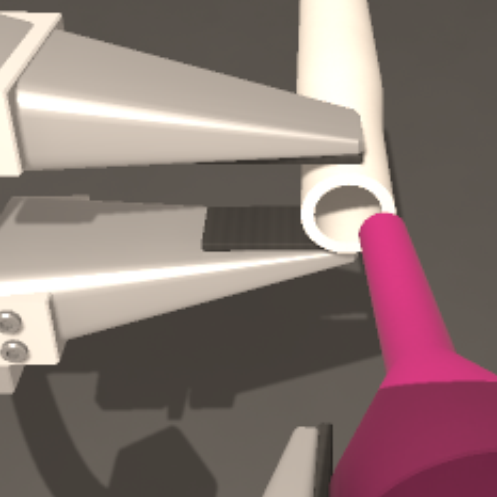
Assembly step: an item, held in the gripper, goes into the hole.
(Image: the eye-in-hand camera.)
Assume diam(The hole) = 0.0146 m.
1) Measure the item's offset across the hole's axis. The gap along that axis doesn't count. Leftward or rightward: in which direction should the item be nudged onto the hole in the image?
Leftward
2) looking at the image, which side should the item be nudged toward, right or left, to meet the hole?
left
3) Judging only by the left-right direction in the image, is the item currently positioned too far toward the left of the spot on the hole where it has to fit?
No
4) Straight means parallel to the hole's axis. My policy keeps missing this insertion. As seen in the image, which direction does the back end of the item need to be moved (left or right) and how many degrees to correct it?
Left, 5.4 degrees
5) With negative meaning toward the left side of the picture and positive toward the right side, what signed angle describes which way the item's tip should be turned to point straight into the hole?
+5.4°
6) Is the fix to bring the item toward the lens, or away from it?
Toward the lens, 5 mm.
